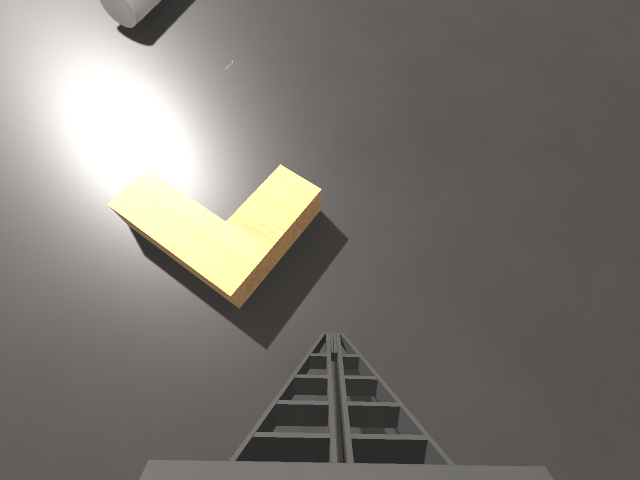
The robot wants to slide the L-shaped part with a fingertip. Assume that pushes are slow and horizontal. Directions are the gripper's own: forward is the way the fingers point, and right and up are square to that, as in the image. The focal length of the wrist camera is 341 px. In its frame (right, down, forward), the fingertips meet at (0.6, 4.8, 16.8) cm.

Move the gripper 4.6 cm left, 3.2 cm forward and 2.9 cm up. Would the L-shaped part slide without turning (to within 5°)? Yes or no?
Yes
